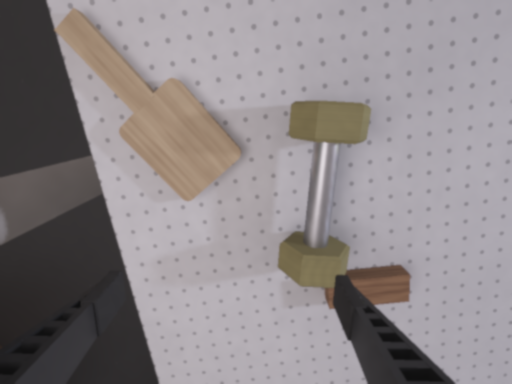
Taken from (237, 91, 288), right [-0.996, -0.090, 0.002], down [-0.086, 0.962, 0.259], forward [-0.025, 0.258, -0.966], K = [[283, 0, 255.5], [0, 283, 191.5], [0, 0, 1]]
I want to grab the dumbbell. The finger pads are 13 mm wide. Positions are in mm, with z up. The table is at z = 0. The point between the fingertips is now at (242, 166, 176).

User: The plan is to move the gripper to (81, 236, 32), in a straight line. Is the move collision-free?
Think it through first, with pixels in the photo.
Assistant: Path of the gripper's tip: (229, 287) to (395, 277)
Height above the table: 176 mm to 32 mm
After 181 mm, a finger hits the dumbbell at (326, 269).
Answer: No

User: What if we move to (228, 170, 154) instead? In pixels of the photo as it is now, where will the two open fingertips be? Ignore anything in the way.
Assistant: (169, 270) and (346, 273)

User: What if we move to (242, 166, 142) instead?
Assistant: (151, 251) and (317, 254)

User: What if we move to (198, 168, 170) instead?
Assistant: (223, 289) and (420, 293)

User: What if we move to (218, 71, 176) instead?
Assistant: (180, 61) and (437, 68)

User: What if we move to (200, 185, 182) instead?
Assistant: (212, 337) and (419, 341)
